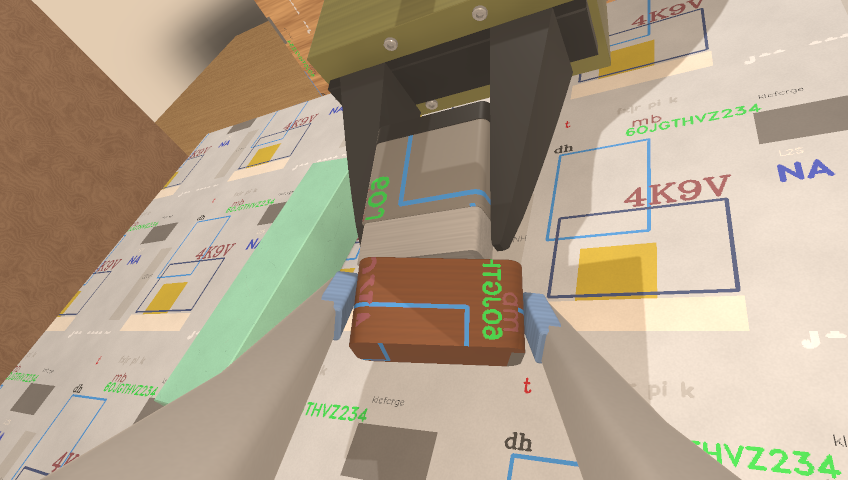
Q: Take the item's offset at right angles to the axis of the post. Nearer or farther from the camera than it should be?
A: nearer
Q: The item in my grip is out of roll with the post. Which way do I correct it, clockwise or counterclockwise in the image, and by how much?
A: Counterclockwise, by 23°.
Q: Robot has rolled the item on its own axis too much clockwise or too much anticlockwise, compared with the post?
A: clockwise
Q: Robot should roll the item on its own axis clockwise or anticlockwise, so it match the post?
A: anticlockwise
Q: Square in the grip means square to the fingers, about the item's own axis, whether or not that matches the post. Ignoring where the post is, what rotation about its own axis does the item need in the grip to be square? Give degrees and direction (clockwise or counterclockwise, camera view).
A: 7° clockwise
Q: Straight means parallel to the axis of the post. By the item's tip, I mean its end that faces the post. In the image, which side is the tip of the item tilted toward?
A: Left
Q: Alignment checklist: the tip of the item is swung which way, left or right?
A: left
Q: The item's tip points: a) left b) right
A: a
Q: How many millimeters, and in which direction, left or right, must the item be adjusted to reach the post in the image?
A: 5.2 mm, left
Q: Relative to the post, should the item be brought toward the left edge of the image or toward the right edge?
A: It should be brought toward the left edge.
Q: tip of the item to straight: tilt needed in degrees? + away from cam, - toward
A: -2°
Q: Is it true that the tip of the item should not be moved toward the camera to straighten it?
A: No
